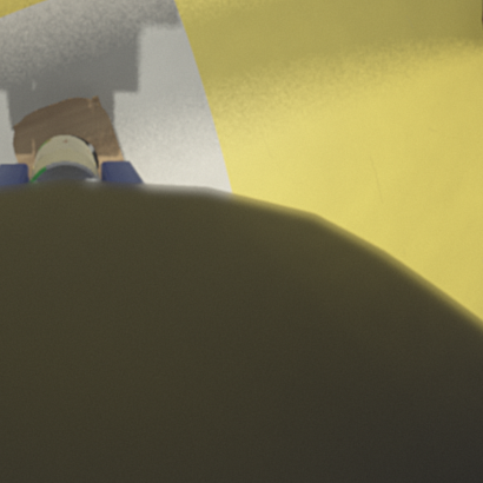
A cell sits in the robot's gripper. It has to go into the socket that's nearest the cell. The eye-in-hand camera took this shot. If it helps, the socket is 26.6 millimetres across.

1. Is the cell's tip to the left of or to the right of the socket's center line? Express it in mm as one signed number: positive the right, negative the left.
-2

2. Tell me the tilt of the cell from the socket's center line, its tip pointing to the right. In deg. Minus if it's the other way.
-5

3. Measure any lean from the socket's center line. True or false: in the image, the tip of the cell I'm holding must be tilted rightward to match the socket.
True

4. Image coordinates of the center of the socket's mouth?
(69, 164)

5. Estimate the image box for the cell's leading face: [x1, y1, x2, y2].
[35, 135, 93, 192]

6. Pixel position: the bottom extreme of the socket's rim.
(69, 192)

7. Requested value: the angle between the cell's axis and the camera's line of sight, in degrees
13 degrees

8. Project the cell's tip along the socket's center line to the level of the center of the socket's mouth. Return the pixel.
(64, 162)
